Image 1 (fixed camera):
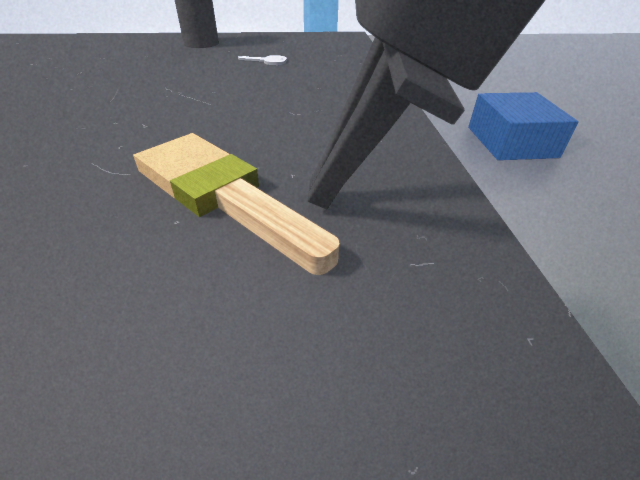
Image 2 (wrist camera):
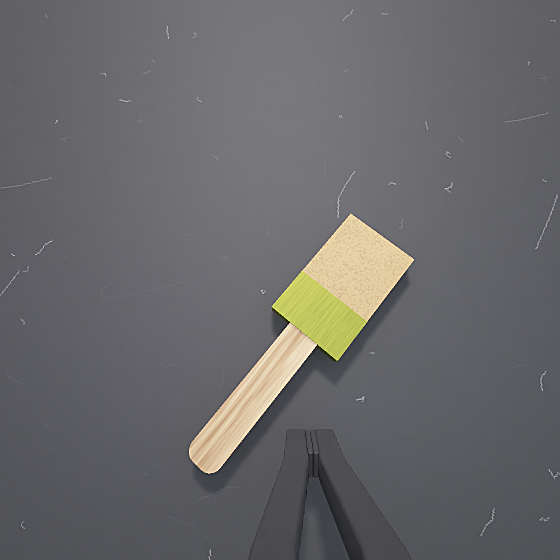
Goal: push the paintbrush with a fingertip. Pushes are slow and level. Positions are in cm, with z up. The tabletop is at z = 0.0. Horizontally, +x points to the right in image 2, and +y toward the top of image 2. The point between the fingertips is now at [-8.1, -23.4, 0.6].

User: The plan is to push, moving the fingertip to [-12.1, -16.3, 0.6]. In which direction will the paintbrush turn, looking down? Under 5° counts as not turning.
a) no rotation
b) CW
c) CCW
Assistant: b

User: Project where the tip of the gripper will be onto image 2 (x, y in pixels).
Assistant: [234, 299]

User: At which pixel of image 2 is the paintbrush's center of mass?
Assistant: [311, 324]
